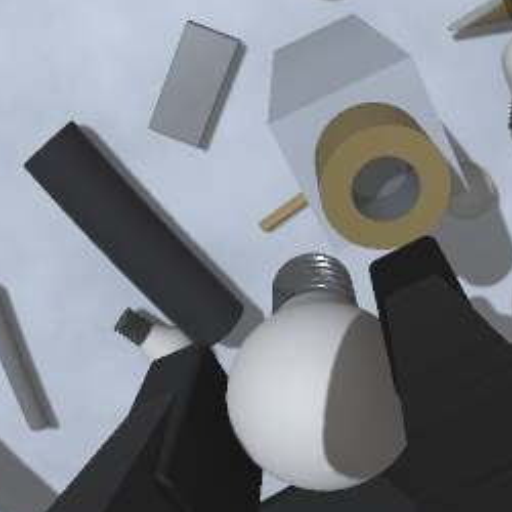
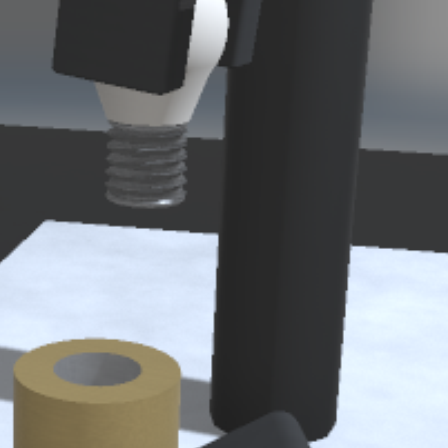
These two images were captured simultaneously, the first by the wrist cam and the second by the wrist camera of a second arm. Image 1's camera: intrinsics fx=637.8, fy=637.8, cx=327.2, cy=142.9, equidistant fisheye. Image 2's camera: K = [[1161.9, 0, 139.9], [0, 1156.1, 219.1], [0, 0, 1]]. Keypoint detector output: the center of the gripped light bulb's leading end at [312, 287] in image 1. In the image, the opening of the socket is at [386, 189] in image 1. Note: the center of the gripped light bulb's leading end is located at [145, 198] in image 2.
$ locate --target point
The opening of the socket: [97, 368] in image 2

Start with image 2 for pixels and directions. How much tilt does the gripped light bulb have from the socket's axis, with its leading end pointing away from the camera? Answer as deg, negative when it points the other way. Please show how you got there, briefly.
If it were straight, the gripped light bulb would be seen about 76° from end-on
It's seen about 76° from end-on
Its tail end leans 76 - 76 = 0°
Final answer: 0
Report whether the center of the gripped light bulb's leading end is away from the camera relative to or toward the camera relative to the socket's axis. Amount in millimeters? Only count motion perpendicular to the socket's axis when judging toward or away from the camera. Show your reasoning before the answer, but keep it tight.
Image 2: leading end at [145, 198], socket at [97, 368]
Image 1: leading end at [312, 287], socket at [386, 189]
Let g be the gap along the axis, d the offset away from image 2's camera, and s the offset to the right in image 2
s ≈ 7.2 mm
In image 2 it looks 29.1 mm out along the axis: 0.92 g + 0.38 d - 0.01 s = 29.1
In image 1 it looks -18.3 mm across the axis (right is positive): -0.9 d - 0.43 s = -18.3
Solving: g = 24.7 mm, d = 16.9 mm
Final answer: Away, 16.9 mm
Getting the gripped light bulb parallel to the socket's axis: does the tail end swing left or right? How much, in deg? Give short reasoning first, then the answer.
Leading end at [145, 198]
10 mm back along its center line: [147, 141]
If it were straight, that would be at [147, 141]
The difference has a component of 0.0 px right
At about 5.92 px/mm, that's 0.0 / 5.92 = 0.0 mm
Its tail end leans asin(0.0 / 10) = 0° that way
Final answer: 0°
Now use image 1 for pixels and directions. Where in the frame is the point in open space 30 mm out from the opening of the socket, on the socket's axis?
[415, 254]
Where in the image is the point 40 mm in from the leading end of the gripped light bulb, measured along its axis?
[329, 448]
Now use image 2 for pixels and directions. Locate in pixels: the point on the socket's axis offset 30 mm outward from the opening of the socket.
[101, 190]
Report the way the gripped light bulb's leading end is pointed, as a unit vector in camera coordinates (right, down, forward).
[-0.03, 0.96, 0.26]
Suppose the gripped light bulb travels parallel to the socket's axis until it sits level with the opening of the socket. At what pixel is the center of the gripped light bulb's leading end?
[140, 333]
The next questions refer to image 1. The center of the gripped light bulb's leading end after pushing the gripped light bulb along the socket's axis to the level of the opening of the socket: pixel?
[306, 229]
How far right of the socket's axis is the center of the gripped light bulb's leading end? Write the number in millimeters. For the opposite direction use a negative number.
-17.8
